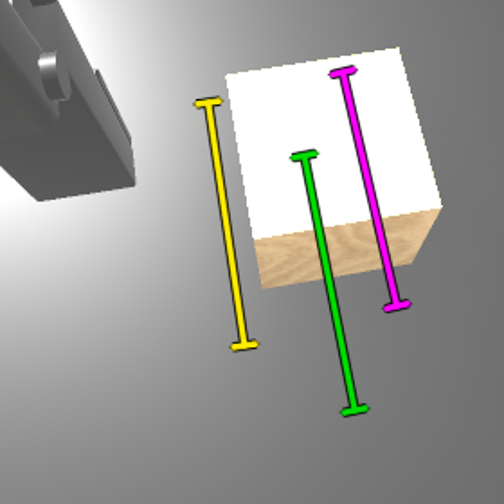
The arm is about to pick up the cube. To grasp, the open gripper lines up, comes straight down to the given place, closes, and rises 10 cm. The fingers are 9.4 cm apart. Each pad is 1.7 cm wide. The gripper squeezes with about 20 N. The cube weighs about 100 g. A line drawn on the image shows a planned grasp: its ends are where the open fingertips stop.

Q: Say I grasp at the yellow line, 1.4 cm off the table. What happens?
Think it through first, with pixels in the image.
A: Open fingertips: (208, 102) and (244, 345)
Way in: clear.
The fingers overlap it by 4.2 cm from their tips.
They only catch its edge, so the first finger pushes it aside.
Answer: A finger catches its edge, and pushes it aside.
